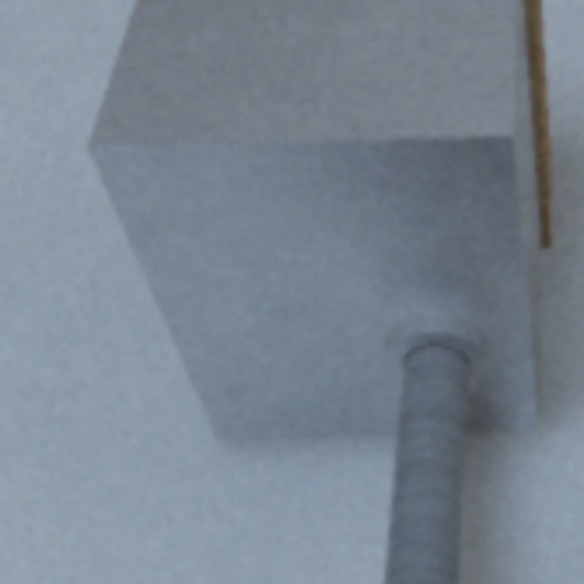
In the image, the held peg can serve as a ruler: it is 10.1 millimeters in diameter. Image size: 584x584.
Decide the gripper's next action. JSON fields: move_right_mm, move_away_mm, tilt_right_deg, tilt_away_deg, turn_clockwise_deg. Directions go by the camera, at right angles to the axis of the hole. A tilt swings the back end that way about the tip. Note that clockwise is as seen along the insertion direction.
{"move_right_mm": 0.0, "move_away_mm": -0.1, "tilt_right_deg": 0, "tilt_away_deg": 0, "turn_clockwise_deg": 0}

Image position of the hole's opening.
x=437, y=367

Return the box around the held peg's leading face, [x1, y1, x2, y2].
[404, 346, 470, 389]

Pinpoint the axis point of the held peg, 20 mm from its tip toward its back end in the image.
x=429, y=473

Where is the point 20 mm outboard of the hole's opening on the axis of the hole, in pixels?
x=429, y=472

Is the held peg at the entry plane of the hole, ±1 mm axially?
yes

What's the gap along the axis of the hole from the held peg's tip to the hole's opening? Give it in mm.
0 mm

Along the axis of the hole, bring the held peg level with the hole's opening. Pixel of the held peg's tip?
x=437, y=367
